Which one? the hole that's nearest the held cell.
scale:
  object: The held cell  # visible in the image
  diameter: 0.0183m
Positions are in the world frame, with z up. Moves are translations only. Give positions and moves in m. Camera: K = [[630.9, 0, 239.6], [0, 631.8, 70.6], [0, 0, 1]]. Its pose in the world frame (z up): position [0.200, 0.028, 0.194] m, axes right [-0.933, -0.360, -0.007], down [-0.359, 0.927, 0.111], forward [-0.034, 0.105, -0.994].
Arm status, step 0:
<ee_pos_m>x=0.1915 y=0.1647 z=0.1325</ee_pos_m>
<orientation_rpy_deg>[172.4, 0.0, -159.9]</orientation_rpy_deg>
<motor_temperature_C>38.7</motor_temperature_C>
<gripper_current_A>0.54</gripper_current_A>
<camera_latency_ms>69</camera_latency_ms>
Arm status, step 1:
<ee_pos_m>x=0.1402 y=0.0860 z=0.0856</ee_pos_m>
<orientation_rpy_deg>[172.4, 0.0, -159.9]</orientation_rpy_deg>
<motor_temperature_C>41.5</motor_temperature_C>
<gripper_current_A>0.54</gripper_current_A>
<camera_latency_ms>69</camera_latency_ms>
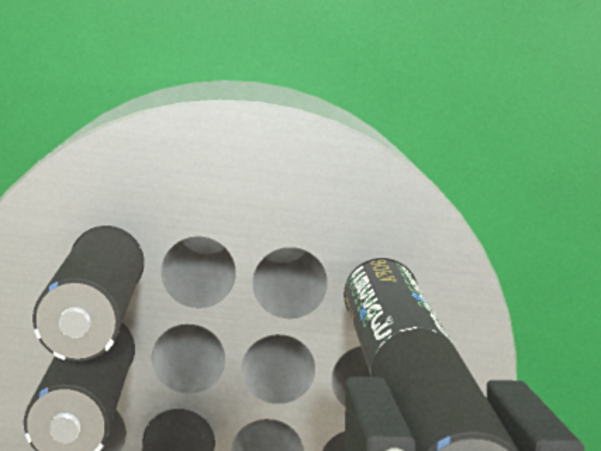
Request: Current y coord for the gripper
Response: 0.0860 m

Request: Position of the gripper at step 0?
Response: x=0.1915 y=0.1647 z=0.1325

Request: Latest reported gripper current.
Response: 0.54 A

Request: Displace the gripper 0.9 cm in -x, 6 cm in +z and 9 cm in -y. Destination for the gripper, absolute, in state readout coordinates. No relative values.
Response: x=0.1312 y=-0.0040 z=0.1456

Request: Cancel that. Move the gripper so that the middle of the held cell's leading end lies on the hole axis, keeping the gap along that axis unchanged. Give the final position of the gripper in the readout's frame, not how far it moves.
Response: x=0.1400 y=0.0861 z=0.0856
